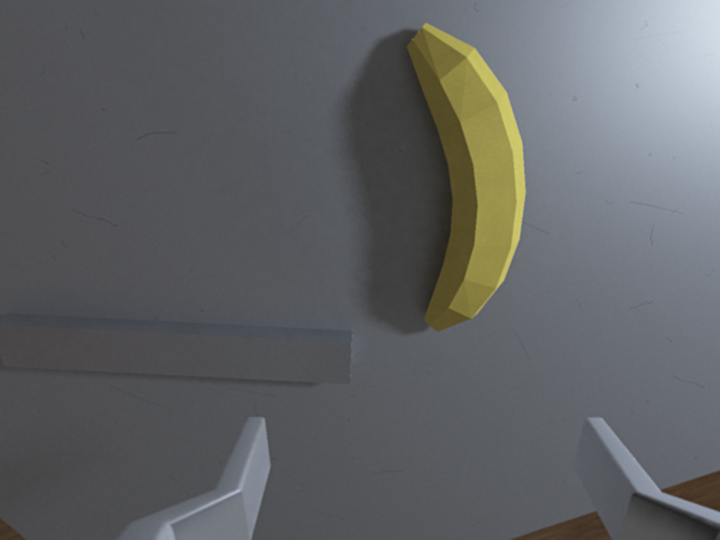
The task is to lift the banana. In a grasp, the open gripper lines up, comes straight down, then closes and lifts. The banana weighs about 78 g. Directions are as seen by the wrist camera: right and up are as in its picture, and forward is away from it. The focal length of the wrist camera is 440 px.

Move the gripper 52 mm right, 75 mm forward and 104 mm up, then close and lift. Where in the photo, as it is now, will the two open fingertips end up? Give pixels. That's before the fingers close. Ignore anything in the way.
(407, 164) and (608, 162)

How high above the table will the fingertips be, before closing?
3 mm

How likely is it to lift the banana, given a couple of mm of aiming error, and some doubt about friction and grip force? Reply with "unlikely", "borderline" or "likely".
likely

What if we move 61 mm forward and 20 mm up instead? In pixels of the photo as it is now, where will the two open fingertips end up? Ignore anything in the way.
(296, 345) and (510, 345)

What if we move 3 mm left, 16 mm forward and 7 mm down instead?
(270, 445) and (547, 446)
